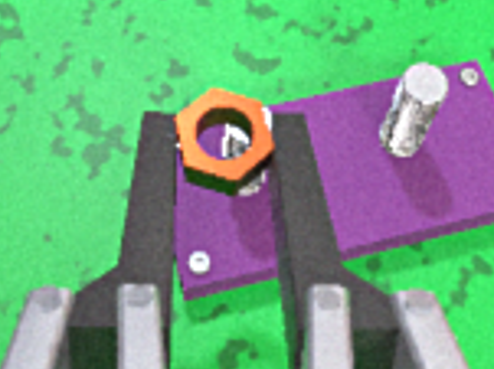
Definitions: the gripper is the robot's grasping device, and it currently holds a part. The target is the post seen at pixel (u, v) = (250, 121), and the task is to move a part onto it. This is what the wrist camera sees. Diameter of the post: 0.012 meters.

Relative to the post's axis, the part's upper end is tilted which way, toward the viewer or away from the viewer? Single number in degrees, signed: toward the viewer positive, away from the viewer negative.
0
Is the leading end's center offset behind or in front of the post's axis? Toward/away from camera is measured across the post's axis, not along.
In front
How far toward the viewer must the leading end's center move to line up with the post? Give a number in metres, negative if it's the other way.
-0.0157
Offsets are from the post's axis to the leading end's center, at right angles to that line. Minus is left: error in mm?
-5.7 mm
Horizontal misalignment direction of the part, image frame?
left
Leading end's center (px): (222, 151)
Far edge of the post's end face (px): (252, 101)
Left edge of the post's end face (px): (227, 119)
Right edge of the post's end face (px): (273, 124)
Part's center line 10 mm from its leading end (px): (224, 132)
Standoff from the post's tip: 0.0155 m
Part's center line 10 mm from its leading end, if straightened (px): (224, 132)
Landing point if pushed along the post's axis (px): (220, 178)
